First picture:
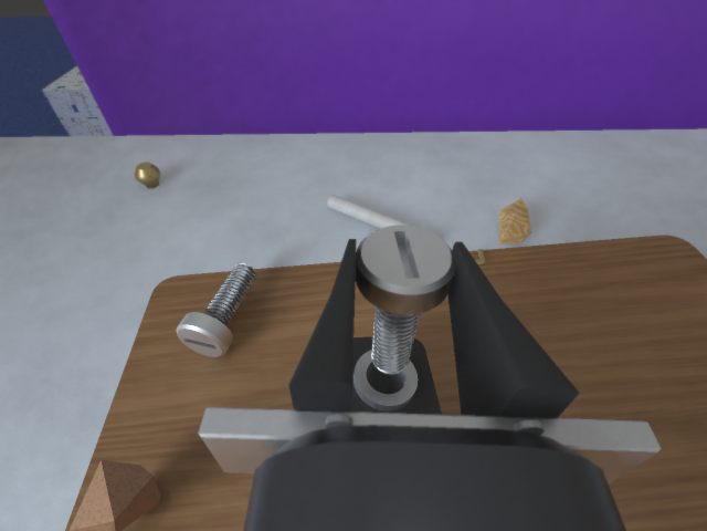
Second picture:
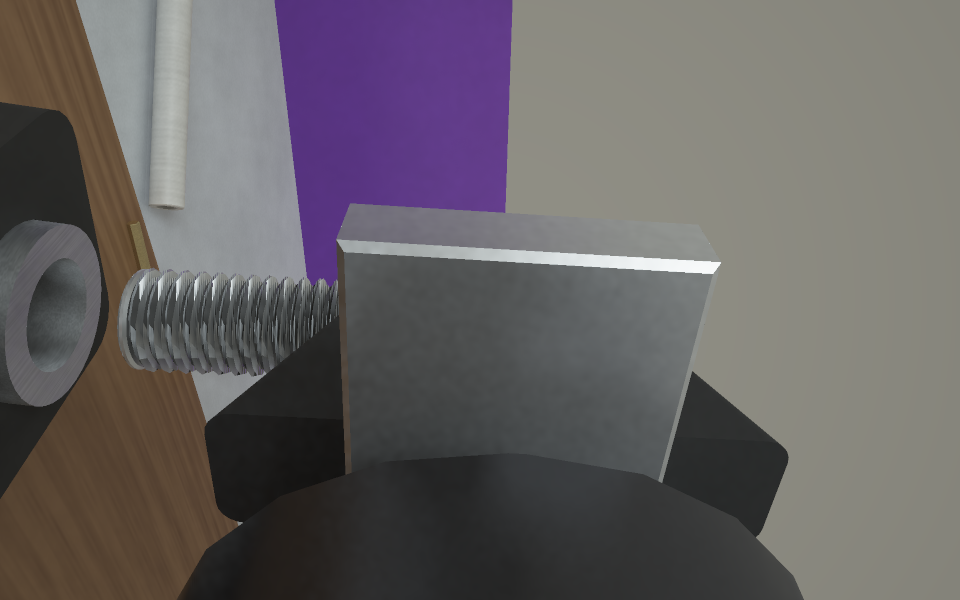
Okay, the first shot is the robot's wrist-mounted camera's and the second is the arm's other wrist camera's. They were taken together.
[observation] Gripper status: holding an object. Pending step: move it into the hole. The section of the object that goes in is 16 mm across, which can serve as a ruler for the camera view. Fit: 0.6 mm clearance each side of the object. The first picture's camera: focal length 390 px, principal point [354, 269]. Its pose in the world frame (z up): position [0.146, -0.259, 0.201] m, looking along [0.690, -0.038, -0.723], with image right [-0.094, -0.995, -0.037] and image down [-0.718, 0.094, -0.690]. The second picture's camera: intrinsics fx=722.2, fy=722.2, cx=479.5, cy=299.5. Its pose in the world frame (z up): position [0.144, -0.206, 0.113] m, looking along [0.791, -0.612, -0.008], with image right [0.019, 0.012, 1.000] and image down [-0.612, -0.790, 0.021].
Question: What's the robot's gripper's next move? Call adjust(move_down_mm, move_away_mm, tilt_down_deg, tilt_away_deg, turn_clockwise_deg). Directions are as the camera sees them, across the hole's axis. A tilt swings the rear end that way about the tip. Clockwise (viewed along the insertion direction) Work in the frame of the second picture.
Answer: adjust(0.9, -1.3, 4, 3, 0)
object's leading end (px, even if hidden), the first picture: [390, 358]
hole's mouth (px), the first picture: [386, 375]
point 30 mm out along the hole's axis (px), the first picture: [399, 334]
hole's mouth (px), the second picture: [58, 315]
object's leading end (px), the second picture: [139, 318]
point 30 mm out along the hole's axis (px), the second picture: [261, 340]
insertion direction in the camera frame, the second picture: [-0.99, -0.13, -0.08]
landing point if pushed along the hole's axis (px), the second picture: [64, 309]
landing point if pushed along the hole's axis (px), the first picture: [386, 371]
